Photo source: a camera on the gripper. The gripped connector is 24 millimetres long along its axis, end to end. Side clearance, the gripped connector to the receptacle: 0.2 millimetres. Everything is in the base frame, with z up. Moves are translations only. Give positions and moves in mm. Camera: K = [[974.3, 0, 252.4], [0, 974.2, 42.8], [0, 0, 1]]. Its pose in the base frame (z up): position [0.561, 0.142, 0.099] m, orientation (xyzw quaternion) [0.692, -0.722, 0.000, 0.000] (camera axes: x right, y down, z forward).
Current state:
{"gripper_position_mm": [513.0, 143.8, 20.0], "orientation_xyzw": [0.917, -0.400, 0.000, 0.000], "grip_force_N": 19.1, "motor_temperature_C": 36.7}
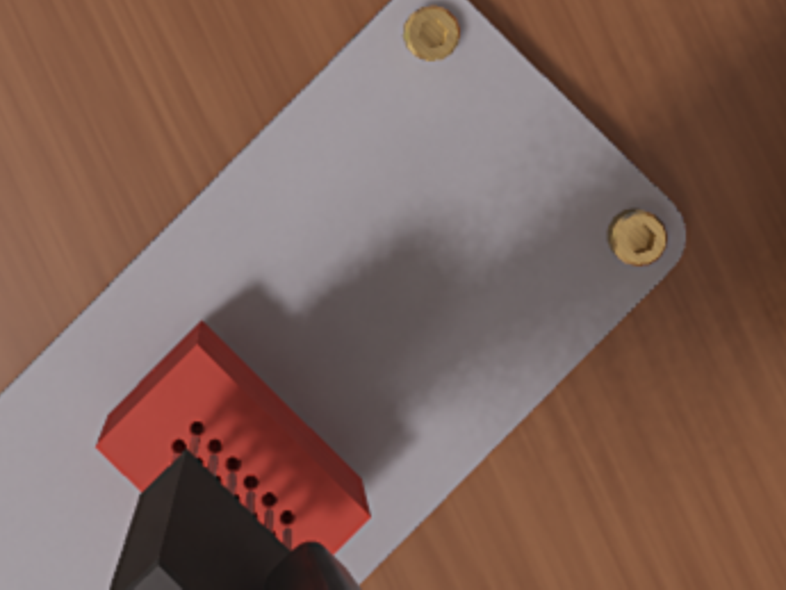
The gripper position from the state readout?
[513.0, 143.8, 20.0]
